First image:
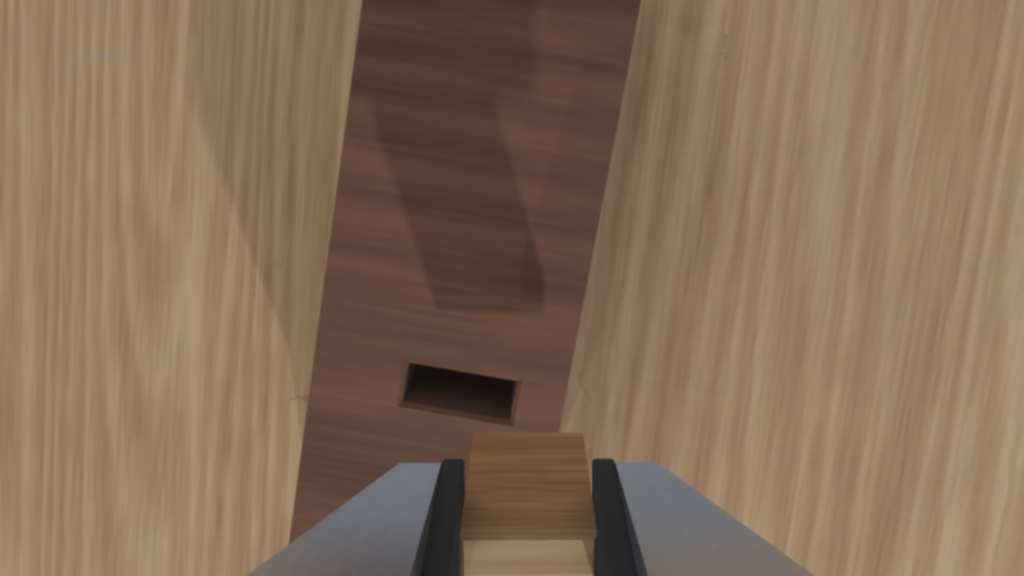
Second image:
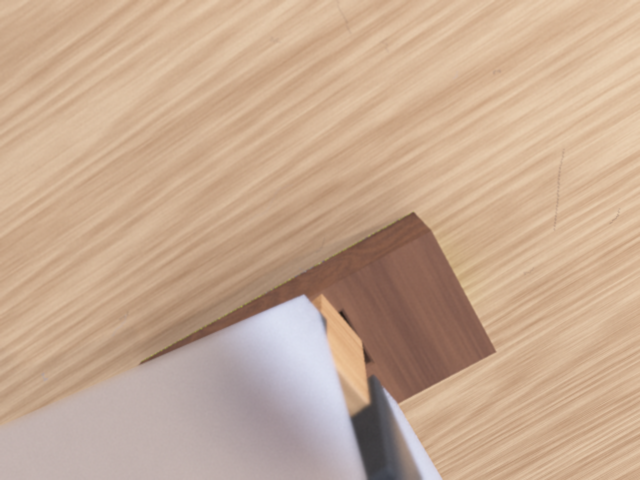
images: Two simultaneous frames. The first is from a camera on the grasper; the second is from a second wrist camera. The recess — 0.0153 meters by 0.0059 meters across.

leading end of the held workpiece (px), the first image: (528, 448)
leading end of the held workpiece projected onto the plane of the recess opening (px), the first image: (529, 414)
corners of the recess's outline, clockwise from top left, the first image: (408, 363), (516, 382), (509, 421), (401, 403)
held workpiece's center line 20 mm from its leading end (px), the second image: (334, 356)
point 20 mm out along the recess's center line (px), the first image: (447, 445)
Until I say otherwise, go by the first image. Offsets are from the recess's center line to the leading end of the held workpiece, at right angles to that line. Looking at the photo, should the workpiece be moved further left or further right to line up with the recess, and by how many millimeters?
Further left, 10.2 mm
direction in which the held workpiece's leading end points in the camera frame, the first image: [0.01, -0.21, 0.98]
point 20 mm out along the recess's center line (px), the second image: (352, 375)
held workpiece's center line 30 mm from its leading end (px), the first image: (528, 545)
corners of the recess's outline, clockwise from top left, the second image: (321, 322), (341, 311), (371, 362), (351, 373)
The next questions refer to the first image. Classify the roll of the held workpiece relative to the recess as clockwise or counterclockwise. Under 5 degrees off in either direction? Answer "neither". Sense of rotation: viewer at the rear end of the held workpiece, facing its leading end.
counterclockwise
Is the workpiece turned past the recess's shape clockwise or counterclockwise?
counterclockwise
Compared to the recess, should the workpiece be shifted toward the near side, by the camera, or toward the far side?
Toward the near side, 1.7 mm.
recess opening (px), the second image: (346, 342)
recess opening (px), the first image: (459, 392)
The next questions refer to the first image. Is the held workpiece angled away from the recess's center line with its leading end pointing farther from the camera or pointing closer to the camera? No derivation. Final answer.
farther
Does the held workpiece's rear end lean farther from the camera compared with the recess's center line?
no
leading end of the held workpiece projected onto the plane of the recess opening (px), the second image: (331, 305)
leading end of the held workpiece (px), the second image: (333, 323)
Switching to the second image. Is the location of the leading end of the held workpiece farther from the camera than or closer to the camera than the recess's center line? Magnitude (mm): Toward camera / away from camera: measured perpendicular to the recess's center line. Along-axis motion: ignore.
closer, 10.1 mm
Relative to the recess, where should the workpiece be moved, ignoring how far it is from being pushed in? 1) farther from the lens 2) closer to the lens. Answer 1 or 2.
1
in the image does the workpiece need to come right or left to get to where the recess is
right
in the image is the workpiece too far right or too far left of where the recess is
too far left
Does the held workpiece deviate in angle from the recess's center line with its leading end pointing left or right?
right
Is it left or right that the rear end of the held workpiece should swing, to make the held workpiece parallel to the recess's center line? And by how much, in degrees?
right, 2.1 degrees
